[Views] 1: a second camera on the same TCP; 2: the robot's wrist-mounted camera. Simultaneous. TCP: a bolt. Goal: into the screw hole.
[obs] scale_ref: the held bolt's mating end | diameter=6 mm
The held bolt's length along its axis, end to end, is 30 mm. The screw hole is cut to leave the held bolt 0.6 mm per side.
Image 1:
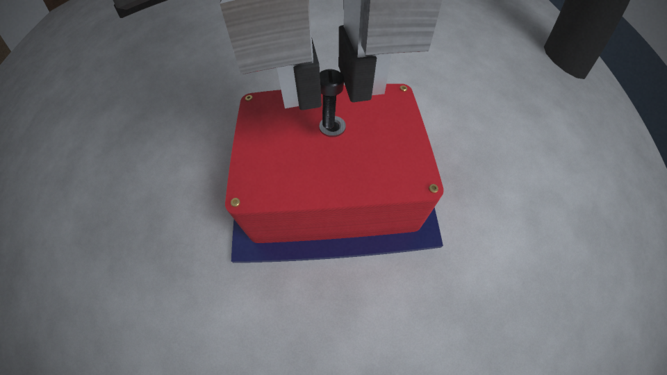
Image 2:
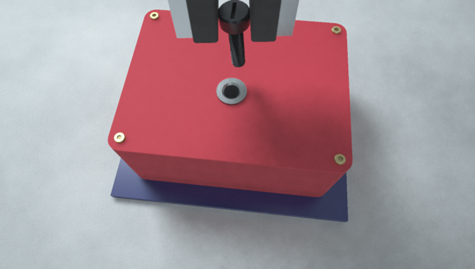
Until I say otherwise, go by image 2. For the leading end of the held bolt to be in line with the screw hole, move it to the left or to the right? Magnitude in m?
0.0034 m left
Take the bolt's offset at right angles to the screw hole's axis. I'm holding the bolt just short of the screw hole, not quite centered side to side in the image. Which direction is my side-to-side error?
Rightward.
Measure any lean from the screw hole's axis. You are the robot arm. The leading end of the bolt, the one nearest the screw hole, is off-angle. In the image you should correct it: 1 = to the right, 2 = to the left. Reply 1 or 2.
2
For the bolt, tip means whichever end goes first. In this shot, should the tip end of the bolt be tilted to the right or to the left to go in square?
It should be tilted to the left.
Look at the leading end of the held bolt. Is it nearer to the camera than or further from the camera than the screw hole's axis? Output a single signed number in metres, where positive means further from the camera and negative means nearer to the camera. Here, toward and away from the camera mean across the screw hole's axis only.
0.0078
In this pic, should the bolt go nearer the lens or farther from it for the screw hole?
Nearer
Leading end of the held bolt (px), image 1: (328, 124)
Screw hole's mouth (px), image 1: (332, 125)
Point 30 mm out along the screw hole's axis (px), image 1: (331, 82)
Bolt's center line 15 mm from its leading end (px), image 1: (329, 101)
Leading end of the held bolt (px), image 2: (238, 62)
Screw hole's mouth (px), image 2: (231, 90)
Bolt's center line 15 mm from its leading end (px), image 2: (236, 38)
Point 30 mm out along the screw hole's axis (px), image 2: (229, 46)
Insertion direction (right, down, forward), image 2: [0.01, 0.41, 0.91]
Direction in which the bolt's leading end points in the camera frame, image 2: [0.06, 0.41, 0.91]
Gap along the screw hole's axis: 0.0103 m
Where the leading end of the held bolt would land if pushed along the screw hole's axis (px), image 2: (238, 76)
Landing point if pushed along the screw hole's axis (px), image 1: (329, 137)
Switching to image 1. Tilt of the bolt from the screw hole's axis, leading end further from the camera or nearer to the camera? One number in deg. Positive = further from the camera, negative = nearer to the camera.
-1
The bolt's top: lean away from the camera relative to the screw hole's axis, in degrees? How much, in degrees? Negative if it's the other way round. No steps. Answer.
1
